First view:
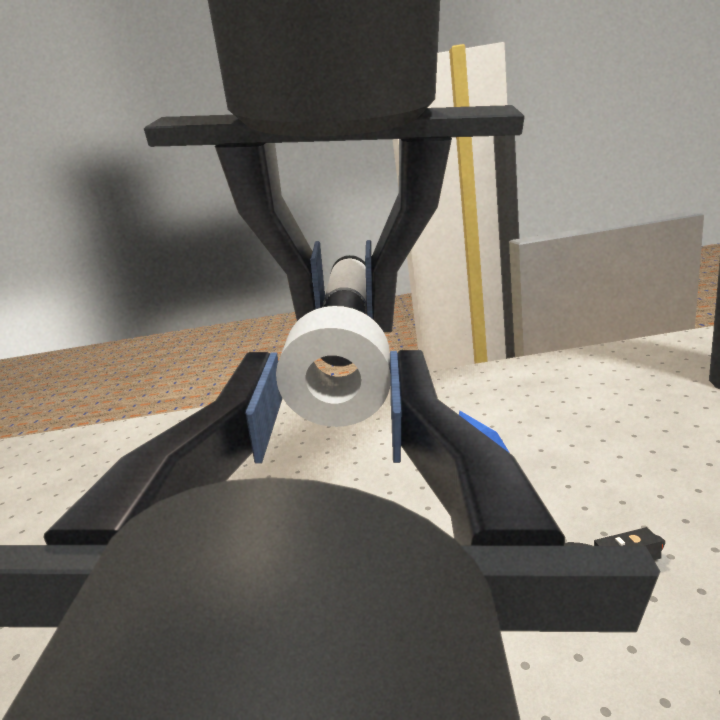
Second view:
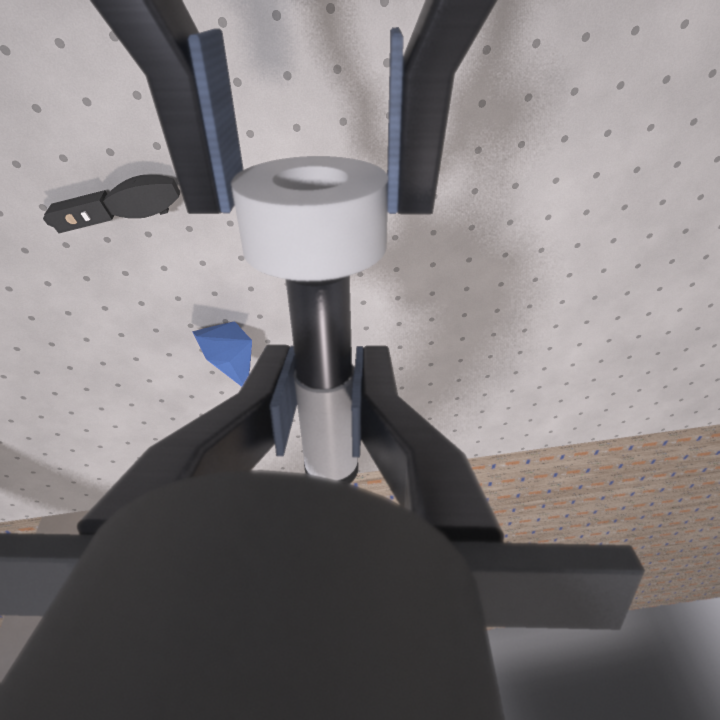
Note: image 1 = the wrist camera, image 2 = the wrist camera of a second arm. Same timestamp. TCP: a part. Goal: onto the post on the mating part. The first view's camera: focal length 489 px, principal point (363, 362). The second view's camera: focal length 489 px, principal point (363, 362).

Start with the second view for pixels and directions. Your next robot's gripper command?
It's lined up and straight, so push it straight on.
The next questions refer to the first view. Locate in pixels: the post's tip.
(338, 345)
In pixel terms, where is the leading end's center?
(337, 354)
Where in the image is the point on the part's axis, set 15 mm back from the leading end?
(333, 377)
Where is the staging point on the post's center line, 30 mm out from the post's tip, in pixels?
(331, 392)
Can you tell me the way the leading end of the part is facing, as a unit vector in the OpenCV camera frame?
[0.03, -0.48, 0.88]
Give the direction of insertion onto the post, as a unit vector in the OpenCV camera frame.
[0.03, -0.48, 0.88]
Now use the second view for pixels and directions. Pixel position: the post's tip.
(317, 270)
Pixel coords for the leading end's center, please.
(315, 247)
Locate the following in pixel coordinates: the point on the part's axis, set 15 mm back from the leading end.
(311, 185)
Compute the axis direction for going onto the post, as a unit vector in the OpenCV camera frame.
[0.01, 0.79, 0.61]
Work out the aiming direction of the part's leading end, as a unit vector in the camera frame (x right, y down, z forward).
[0.01, 0.79, 0.61]
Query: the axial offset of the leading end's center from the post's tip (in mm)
6.3 mm
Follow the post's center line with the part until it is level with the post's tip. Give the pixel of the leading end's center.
(317, 270)
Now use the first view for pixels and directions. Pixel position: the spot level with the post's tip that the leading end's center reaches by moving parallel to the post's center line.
(338, 345)
